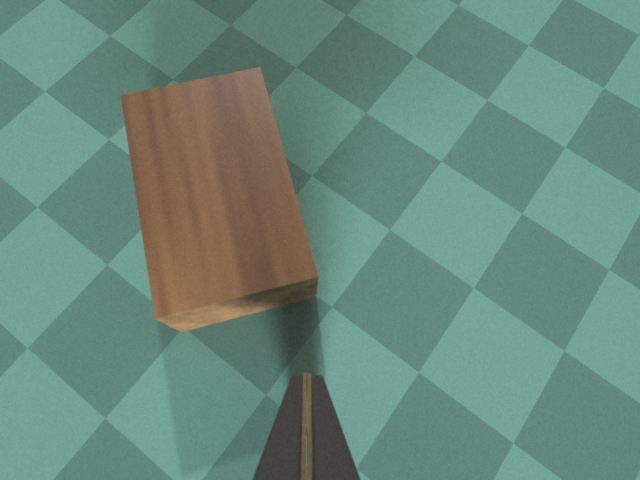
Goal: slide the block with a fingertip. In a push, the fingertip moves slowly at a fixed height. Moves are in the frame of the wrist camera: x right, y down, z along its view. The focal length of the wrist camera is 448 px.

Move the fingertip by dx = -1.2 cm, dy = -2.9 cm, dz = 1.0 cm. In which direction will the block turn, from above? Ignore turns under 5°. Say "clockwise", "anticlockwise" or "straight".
straight
